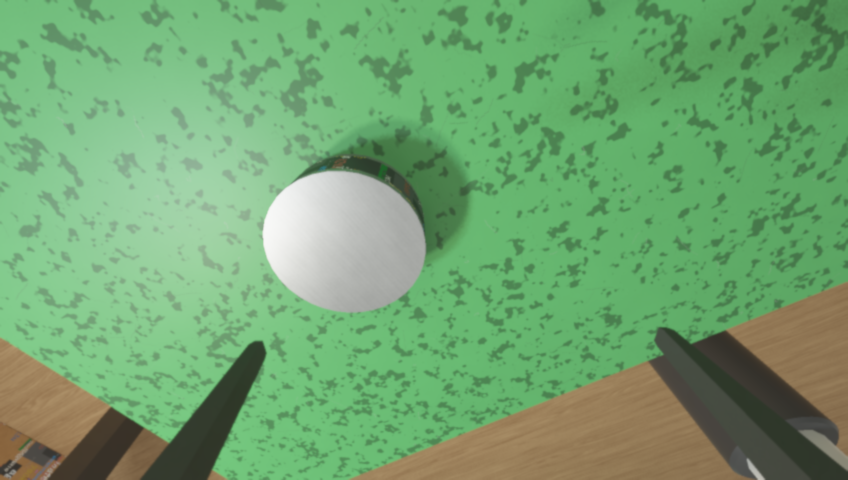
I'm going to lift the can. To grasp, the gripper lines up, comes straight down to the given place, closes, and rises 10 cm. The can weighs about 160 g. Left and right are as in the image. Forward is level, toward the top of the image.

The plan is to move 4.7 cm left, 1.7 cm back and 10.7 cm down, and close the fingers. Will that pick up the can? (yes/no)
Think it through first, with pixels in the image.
Open fingertips: [261, 228] and [444, 222]
Their height above the table: 2.2 cm
Way in: clear.
The fingers overlap it by 1.3 cm from their tips.
Width at the pads: 8.3 cm
Once gripped, the pads press on it about 10° from head-on.
Weight: about 160 g
Center of mass: [351, 234], 0.8 cm horizontally from the middle of where it's gripped
The pads can hold that.
Answer: yes

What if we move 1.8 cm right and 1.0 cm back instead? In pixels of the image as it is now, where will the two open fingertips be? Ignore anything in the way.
[340, 373] and [709, 360]

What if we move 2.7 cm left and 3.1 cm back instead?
[195, 425] and [535, 413]
